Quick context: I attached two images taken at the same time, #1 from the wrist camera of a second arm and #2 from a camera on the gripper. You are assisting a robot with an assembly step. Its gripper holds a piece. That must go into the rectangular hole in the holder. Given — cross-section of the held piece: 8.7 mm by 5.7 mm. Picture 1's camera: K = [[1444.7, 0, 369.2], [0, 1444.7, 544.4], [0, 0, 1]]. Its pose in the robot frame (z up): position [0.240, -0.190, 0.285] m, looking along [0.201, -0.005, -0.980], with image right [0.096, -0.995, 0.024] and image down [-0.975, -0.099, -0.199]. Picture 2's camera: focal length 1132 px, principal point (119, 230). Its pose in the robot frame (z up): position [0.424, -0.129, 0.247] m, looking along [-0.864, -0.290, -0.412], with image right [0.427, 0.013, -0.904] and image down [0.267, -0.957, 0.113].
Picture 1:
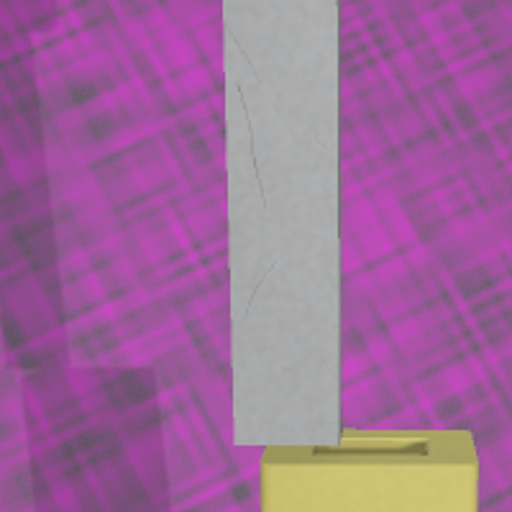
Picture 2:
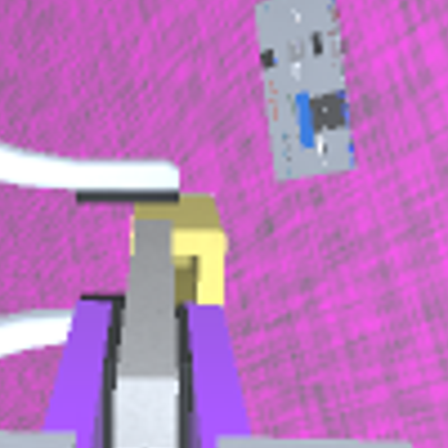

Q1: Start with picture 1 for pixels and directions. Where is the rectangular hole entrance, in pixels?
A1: (370, 446)

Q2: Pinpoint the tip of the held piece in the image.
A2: (289, 438)

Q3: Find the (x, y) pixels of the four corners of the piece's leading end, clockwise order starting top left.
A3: (241, 431), (342, 432), (339, 445), (234, 445)

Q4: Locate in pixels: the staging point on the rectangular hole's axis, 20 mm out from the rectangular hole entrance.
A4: (370, 209)

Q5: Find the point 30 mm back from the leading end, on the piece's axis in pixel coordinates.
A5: (283, 62)

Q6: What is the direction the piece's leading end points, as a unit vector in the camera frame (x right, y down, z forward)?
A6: [0.00, 0.96, 0.27]

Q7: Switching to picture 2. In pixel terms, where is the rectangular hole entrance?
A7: (177, 285)

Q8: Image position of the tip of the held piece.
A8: (153, 246)

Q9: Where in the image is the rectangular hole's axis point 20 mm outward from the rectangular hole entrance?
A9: (179, 319)

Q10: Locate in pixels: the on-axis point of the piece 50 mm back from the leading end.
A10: (149, 336)

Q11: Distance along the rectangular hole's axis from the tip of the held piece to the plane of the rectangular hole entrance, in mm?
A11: 1 mm

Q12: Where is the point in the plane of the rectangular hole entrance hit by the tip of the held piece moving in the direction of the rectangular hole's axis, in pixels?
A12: (153, 244)

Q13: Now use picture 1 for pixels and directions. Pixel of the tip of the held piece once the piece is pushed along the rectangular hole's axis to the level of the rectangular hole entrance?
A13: (289, 455)

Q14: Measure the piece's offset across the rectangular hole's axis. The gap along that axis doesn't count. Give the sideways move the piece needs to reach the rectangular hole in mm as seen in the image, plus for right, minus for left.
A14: +7 mm

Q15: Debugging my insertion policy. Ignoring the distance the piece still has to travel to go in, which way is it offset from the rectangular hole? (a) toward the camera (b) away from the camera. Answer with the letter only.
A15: a

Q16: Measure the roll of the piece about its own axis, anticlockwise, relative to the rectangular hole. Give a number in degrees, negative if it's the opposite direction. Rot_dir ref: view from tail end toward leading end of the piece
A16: 0.0

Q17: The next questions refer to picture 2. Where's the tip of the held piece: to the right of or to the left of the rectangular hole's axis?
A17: left
